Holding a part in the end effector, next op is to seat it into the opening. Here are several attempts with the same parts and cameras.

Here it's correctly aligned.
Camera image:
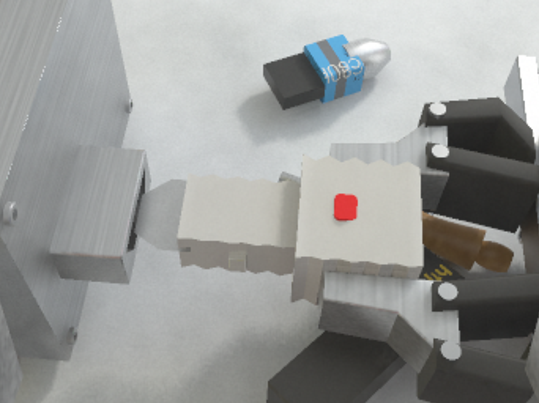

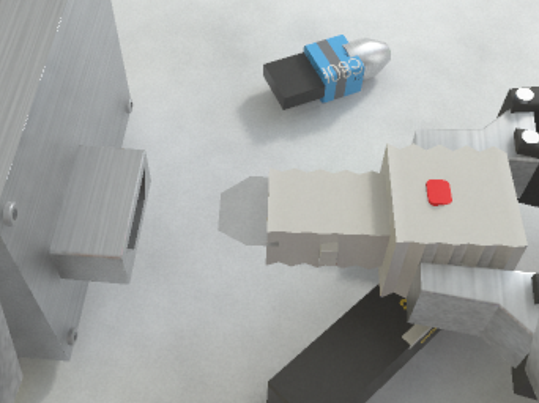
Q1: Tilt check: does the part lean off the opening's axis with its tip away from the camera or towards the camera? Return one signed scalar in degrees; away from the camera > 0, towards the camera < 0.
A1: -1.8
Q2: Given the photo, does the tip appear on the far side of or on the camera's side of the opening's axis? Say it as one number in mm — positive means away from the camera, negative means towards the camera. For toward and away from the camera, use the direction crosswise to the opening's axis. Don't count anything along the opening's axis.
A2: -5.1
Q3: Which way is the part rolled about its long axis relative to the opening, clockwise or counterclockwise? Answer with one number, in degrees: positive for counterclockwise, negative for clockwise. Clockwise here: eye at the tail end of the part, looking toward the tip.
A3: -4.3
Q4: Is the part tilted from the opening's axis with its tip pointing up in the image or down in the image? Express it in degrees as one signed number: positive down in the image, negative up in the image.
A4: 2.6
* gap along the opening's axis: 22.5 mm

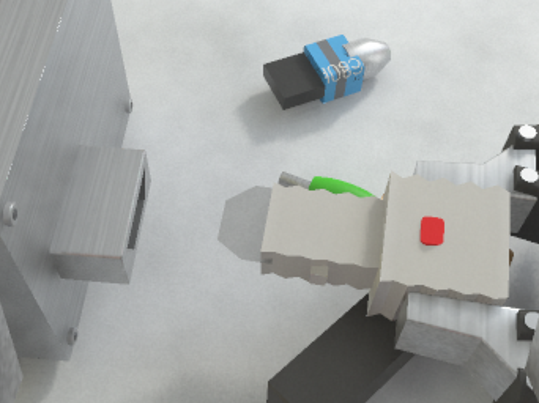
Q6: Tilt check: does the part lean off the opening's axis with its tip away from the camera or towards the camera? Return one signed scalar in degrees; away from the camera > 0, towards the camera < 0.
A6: 2.5
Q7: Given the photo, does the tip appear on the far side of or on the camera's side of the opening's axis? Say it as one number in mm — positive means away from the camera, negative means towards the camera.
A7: 3.2
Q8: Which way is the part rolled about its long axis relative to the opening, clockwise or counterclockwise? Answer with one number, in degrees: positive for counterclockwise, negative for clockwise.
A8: 5.4
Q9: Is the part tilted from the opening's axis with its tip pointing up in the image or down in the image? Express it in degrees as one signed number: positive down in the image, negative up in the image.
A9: -3.7
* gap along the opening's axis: 22.5 mm

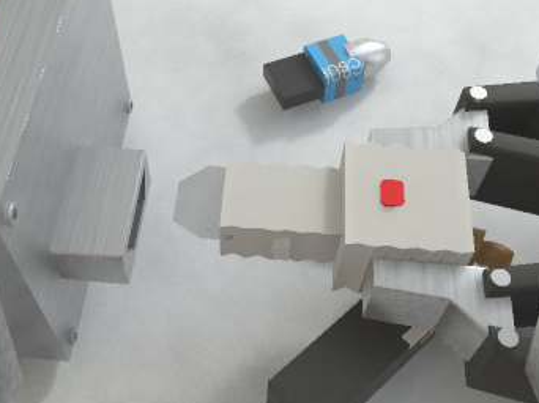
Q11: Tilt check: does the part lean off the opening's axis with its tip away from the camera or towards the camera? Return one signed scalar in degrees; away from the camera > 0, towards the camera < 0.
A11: -1.9
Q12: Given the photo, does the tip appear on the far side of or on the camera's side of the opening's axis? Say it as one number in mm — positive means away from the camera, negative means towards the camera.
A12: -4.7
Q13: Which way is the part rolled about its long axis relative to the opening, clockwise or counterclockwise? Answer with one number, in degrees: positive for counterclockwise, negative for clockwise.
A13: 0.5
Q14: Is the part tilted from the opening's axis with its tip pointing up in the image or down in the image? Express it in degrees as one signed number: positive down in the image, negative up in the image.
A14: 0.4
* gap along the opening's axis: 10.9 mm

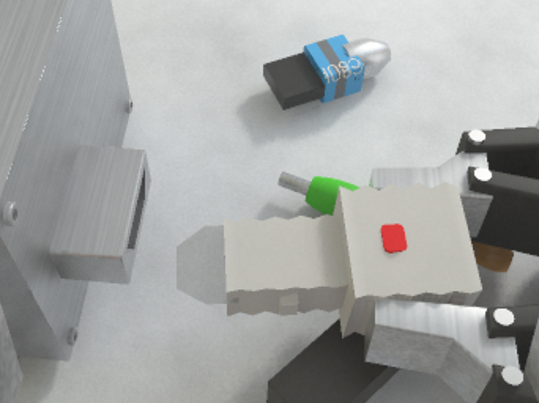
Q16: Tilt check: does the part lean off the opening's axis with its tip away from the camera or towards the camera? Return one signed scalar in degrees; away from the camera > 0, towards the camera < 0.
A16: -5.0
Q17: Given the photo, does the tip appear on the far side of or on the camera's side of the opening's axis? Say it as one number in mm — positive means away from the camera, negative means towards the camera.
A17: -7.3
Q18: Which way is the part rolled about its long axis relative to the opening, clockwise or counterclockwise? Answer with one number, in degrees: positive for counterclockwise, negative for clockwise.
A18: 1.8
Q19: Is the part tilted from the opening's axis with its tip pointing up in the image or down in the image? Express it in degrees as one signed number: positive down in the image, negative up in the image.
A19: 7.2
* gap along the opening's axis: 12.9 mm

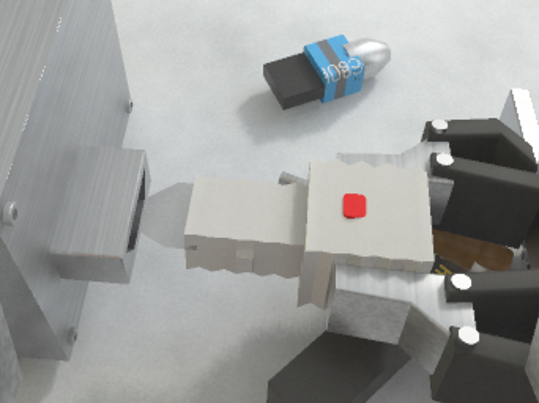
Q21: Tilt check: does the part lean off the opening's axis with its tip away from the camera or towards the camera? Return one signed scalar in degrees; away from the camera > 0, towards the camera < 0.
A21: -0.7
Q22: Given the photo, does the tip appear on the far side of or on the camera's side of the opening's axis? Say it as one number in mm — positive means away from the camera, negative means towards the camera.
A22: -1.9
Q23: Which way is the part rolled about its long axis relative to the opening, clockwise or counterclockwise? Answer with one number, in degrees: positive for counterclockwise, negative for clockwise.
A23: -6.9
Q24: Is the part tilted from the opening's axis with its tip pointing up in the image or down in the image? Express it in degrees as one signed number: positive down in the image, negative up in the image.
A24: -0.5
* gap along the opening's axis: 2.3 mm
